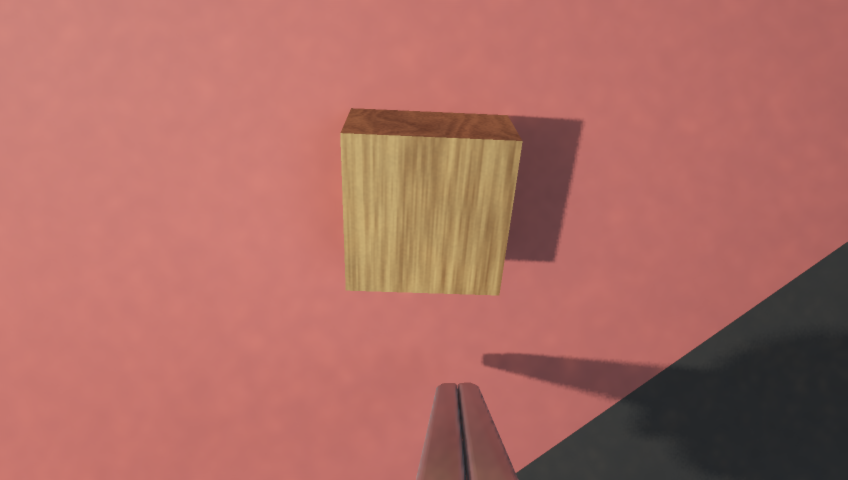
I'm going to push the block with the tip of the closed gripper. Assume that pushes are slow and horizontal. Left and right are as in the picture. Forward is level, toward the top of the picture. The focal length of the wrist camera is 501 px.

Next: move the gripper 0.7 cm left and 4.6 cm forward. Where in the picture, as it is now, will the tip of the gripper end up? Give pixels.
[435, 252]

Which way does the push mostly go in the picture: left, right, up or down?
up

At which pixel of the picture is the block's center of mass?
[426, 203]

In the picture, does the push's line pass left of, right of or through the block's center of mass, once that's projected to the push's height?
Through it

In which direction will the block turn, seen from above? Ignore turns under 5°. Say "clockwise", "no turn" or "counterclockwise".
no turn

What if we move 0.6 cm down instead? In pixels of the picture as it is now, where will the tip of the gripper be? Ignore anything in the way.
[455, 372]

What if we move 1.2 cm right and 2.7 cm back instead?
[491, 450]

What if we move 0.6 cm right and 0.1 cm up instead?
[478, 389]
